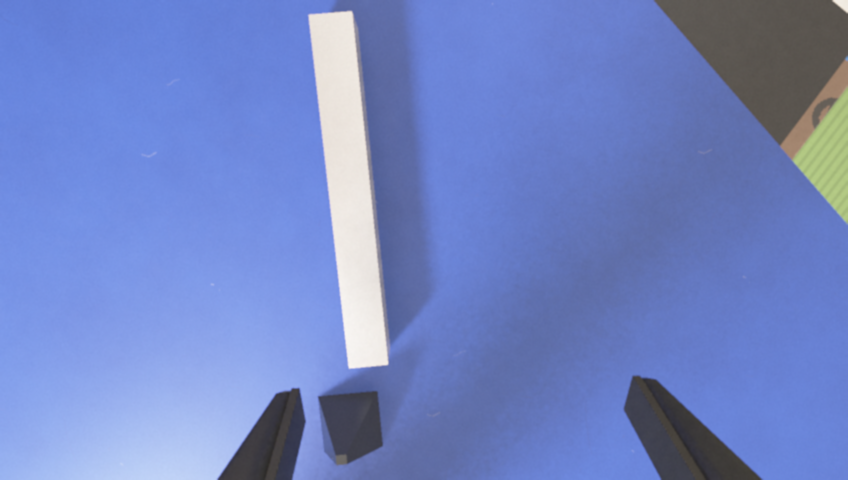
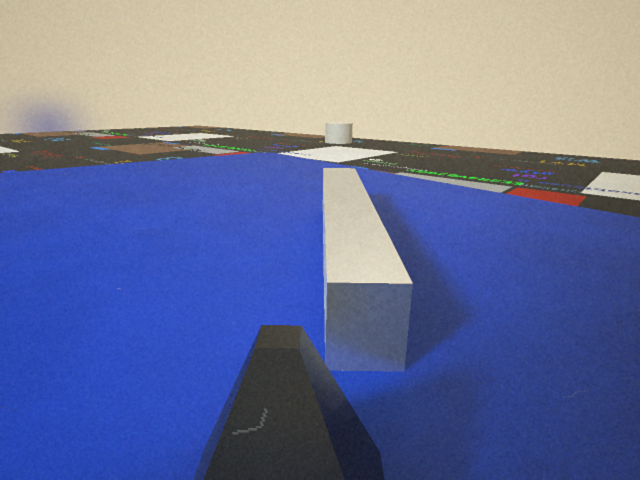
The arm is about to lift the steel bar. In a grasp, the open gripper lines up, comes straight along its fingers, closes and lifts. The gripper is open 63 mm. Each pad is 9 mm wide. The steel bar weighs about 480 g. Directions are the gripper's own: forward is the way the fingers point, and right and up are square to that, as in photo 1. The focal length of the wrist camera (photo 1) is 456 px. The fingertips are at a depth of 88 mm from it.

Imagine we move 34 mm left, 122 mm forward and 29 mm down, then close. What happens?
It's held firmly, and lifts cleanly.

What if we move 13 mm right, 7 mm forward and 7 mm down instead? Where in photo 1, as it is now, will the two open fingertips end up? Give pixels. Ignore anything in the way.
[375, 400] and [666, 389]
